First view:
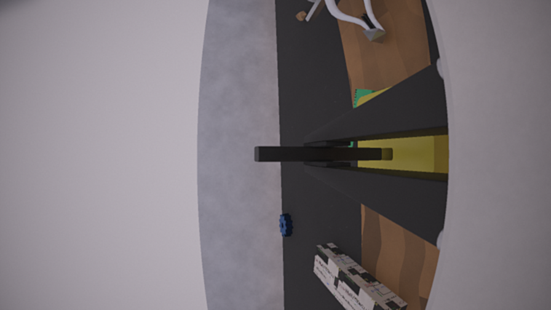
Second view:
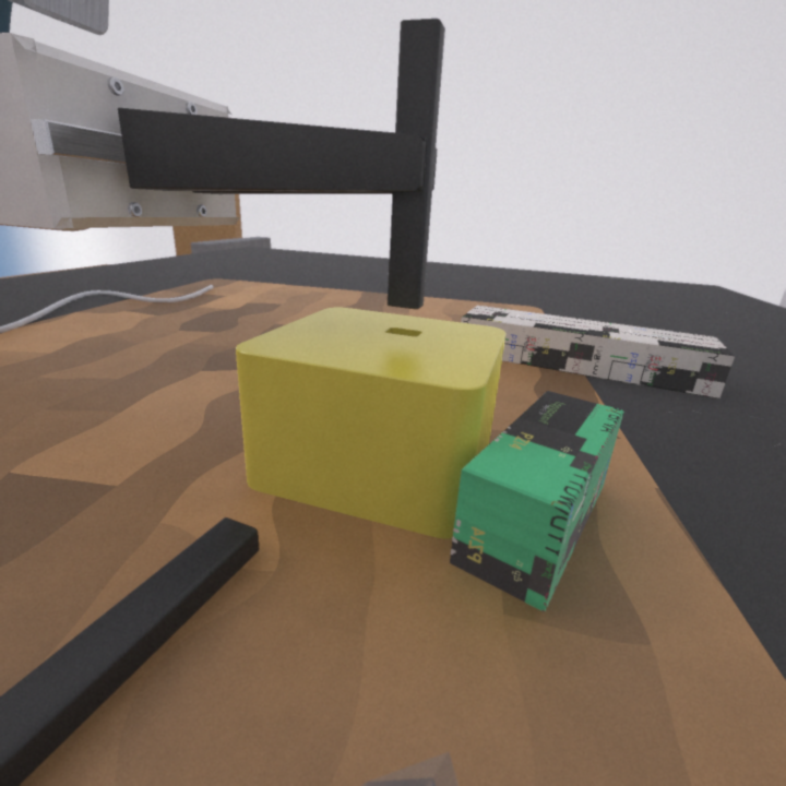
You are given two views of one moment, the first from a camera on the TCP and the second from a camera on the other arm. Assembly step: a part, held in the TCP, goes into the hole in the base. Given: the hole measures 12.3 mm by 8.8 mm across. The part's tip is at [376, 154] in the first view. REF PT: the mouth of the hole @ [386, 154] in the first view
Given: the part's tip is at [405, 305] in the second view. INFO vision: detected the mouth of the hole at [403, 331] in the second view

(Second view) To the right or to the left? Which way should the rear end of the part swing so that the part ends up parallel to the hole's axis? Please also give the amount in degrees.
0.0 degrees
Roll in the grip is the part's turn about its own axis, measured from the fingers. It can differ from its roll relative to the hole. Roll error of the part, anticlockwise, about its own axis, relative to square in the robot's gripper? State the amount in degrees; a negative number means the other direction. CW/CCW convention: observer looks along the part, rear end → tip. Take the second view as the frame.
0.0
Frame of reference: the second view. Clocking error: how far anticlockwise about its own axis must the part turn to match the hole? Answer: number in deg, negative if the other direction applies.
0.0
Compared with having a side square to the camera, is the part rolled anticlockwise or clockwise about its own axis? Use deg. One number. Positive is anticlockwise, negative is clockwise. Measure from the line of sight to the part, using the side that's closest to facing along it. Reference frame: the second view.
-16.3
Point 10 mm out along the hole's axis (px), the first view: [375, 154]
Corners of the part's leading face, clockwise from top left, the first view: [371, 148], [382, 147], [382, 160], [371, 160]
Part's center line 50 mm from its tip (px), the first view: [309, 154]
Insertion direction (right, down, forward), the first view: [0.96, 0.00, 0.27]
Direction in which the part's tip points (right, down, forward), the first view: [0.96, 0.00, 0.27]
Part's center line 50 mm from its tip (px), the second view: [415, 146]
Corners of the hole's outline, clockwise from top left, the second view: [383, 332], [391, 327], [423, 331], [416, 337]
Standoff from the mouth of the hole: 9 mm
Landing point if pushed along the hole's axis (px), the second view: [403, 331]
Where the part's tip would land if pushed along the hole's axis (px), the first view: [386, 154]
